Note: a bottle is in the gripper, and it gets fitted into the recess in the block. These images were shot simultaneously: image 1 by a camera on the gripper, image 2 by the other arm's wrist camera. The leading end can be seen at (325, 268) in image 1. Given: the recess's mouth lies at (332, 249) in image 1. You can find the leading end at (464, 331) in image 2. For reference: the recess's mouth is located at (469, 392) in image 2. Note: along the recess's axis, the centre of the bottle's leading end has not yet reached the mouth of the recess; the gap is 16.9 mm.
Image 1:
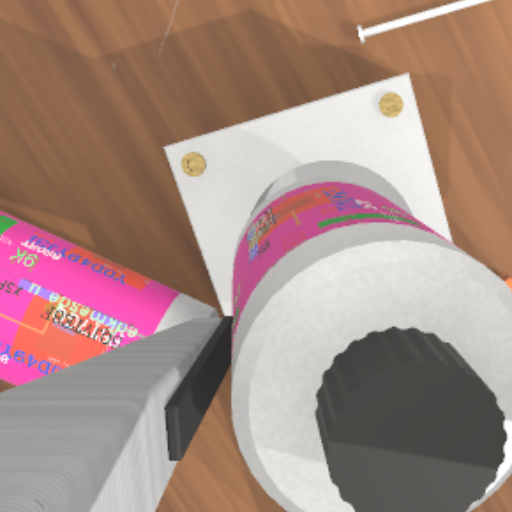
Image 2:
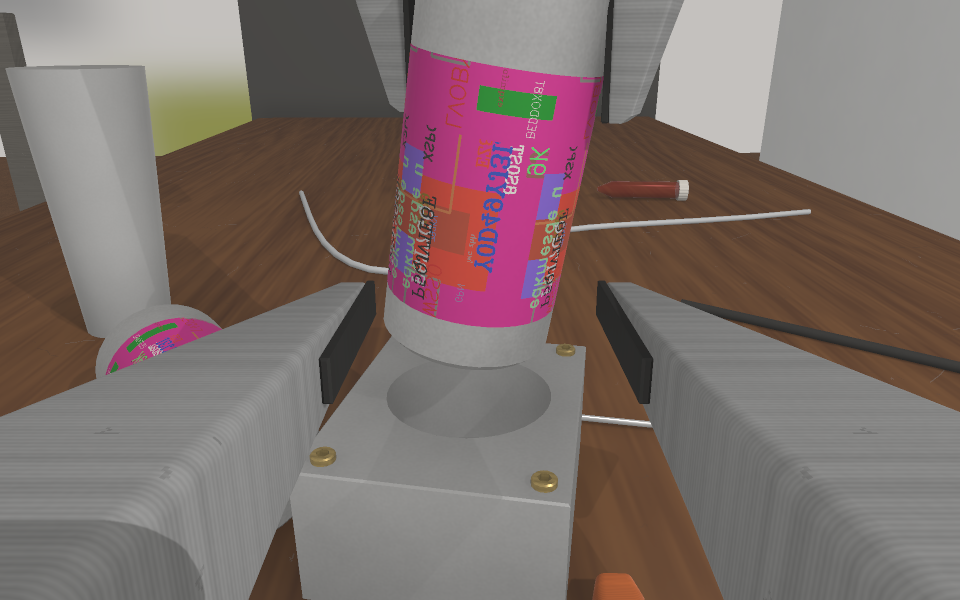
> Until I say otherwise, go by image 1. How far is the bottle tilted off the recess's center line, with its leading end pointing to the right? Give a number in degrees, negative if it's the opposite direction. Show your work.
Leading end at (325, 268)
50 mm back along its center line: (360, 336)
If it were straight, that would be at (306, 339)
The difference has a component of 54.2 px to the right
At about 6.56 px/mm, that's 54.2 / 6.56 = 8.3 mm
Its rear end leans asin(8.3 / 50) = 10° that way, so its leading end points to the left
Answer: -10
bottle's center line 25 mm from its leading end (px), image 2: (480, 233)
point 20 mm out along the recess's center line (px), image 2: (468, 318)
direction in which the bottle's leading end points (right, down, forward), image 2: [-0.15, 0.90, 0.42]
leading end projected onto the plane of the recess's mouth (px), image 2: (465, 393)
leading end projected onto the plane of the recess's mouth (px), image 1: (329, 252)
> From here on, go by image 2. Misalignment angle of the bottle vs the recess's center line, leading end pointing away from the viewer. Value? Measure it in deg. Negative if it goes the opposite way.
+4
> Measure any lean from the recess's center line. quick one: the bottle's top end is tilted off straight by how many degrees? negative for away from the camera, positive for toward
+4°
